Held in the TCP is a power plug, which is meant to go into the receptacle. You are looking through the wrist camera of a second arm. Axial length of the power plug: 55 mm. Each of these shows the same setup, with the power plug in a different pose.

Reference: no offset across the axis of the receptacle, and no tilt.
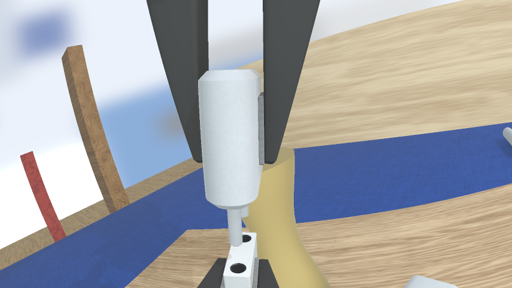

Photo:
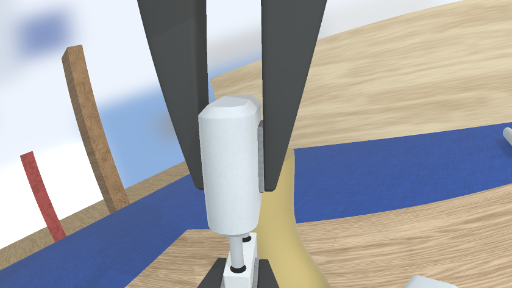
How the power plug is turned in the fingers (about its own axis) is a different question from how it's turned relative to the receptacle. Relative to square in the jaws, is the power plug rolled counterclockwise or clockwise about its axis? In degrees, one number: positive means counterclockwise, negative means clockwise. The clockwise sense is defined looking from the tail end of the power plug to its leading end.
0
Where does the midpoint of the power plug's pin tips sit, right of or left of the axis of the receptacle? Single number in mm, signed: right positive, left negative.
0.0
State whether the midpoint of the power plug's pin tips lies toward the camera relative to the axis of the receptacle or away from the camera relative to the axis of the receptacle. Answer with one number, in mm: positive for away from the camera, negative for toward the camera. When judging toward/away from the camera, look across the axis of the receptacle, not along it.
-0.3
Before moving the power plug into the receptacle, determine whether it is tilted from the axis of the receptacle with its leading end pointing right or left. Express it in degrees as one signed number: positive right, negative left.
0
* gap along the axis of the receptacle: 1.5 mm

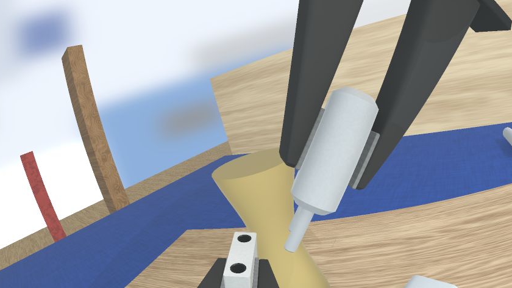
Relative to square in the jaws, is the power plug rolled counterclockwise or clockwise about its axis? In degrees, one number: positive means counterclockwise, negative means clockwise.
-21
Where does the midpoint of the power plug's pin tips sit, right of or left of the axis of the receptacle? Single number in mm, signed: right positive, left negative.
18.5
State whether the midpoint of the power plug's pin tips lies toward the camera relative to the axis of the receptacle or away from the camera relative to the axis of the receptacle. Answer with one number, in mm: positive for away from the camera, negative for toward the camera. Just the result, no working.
-0.8
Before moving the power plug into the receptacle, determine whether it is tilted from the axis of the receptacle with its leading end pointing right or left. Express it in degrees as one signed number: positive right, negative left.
-23
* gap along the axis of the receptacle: 6.2 mm

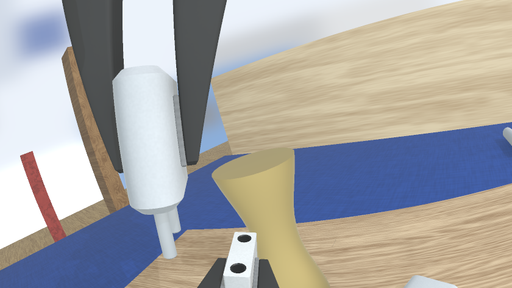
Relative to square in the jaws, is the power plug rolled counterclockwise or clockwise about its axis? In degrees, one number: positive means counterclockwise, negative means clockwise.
0
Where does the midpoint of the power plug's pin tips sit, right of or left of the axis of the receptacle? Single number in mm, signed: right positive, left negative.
-23.8
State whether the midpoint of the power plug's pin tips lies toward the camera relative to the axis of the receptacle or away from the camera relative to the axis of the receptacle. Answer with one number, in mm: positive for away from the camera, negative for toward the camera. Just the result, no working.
-5.9
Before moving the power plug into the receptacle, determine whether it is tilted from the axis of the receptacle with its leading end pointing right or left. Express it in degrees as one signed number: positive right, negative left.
3
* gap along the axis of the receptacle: 11.5 mm

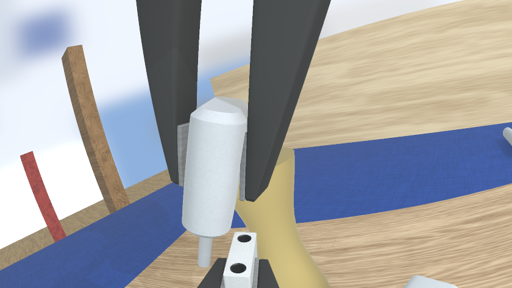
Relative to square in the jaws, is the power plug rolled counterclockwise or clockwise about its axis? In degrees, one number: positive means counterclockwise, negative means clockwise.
20
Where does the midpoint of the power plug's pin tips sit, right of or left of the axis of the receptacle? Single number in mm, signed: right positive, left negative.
-12.4
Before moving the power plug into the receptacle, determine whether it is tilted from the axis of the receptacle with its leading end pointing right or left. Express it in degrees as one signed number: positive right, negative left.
-10
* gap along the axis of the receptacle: 1.3 mm
